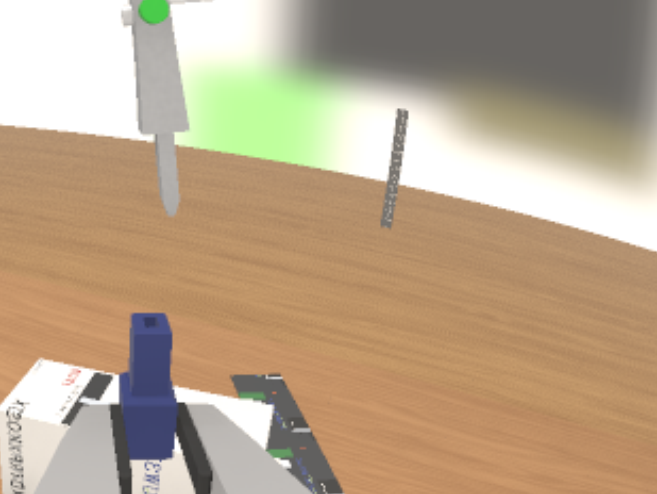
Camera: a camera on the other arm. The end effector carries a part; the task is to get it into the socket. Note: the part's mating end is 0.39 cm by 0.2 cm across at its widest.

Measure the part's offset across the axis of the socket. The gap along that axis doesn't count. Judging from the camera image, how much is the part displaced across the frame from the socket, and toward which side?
2.1 mm toward the right
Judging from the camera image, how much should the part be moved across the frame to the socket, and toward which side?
2.1 mm toward the left
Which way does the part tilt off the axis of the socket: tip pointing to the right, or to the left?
Right
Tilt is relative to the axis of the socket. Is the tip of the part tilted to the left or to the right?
The tip is tilted to the right.
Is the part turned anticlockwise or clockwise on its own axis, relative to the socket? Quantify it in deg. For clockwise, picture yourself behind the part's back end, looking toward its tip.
Unclear from this view: somewhere between 14° clockwise and 18° anticlockwise. A closer look or another angle would help.
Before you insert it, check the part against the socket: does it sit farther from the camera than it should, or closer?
Closer
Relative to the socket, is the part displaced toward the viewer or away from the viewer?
Toward the viewer
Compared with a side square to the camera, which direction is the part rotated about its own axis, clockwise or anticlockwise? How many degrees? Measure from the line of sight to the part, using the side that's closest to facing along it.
Can't tell exactly from this view: somewhere between 2° anticlockwise and 35° anticlockwise. A closer look or another angle would help.
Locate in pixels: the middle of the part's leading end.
(170, 214)
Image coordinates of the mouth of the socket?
(151, 322)
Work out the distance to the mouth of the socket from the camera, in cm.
10.4 cm
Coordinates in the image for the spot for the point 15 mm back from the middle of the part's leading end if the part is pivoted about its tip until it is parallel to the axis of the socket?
(173, 94)
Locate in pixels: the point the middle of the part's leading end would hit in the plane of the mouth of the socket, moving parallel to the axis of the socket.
(162, 375)
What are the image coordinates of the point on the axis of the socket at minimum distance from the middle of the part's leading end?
(156, 184)
